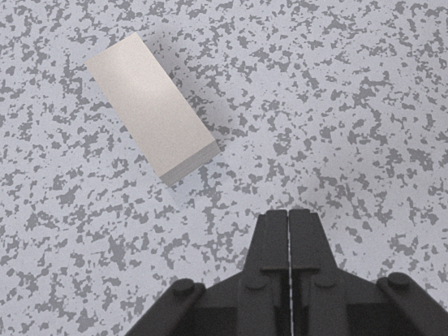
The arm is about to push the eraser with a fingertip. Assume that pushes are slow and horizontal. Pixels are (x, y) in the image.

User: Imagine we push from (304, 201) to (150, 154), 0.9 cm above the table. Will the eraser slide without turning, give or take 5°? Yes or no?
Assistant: No
